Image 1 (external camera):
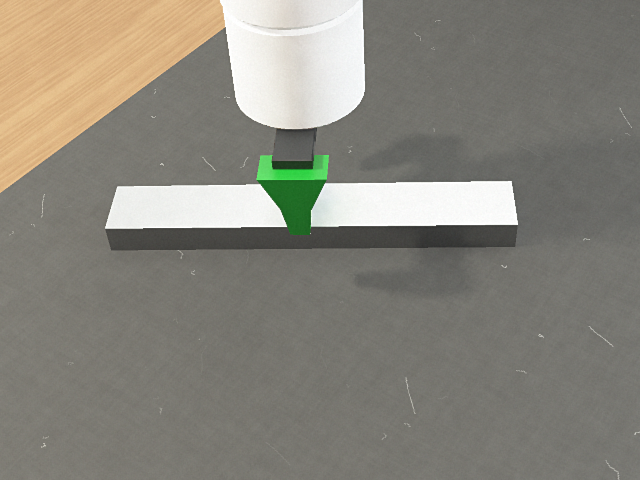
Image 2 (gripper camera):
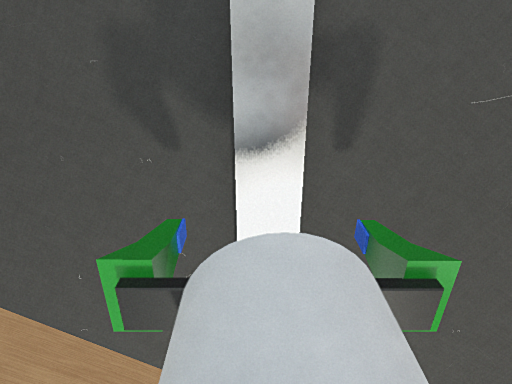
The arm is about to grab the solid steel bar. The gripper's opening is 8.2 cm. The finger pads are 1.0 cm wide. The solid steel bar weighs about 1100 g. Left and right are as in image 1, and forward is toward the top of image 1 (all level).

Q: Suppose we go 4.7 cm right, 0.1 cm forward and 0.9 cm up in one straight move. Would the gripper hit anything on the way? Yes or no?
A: No
